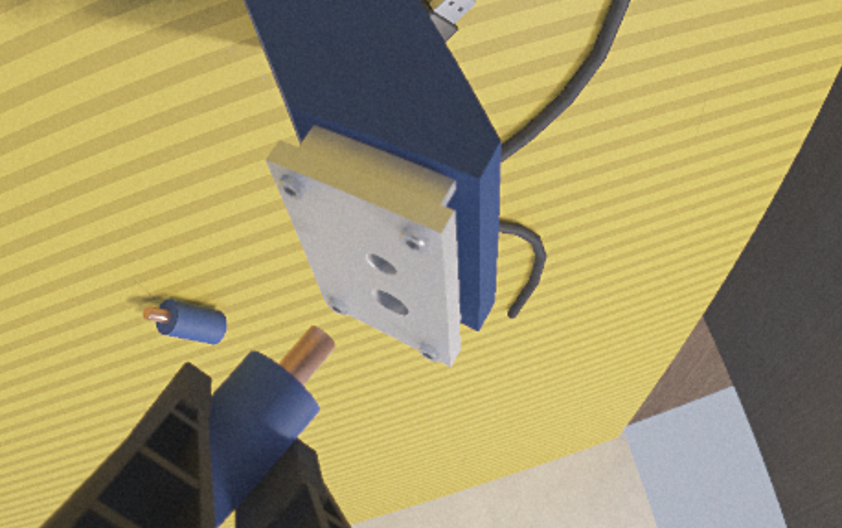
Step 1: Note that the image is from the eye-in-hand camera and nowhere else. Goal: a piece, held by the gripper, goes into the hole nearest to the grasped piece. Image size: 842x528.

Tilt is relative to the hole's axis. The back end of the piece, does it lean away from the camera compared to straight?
No
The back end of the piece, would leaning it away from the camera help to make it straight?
Yes
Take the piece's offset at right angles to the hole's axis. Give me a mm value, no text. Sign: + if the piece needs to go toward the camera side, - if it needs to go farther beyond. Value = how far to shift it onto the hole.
-2
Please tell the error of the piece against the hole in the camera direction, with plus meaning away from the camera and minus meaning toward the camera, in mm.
-2 mm
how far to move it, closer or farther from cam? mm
farther, 2 mm
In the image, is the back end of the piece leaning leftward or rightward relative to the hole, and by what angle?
Leftward, 8°
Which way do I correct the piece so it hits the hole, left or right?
right
